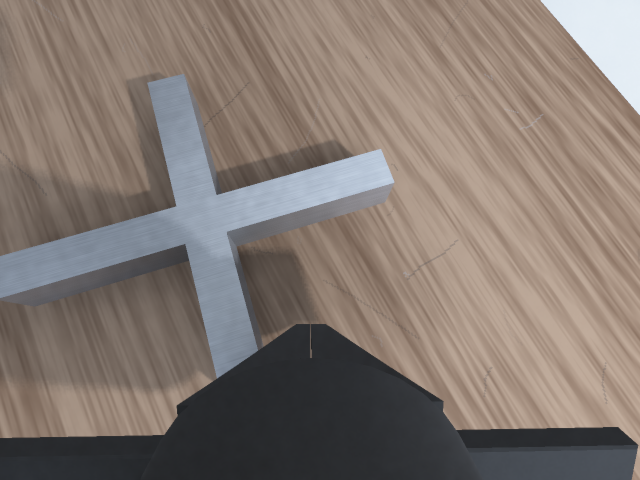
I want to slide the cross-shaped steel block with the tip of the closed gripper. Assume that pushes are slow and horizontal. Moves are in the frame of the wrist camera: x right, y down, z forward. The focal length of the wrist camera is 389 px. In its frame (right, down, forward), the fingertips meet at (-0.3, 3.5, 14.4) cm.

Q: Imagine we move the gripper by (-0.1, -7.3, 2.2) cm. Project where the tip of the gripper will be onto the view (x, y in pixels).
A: (310, 150)

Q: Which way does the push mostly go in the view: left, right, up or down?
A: up

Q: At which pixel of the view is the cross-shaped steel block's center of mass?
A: (208, 227)

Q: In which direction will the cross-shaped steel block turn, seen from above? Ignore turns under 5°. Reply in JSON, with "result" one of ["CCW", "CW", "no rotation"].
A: {"result": "CCW"}

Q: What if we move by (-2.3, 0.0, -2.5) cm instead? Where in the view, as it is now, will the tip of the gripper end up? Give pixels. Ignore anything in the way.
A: (233, 354)
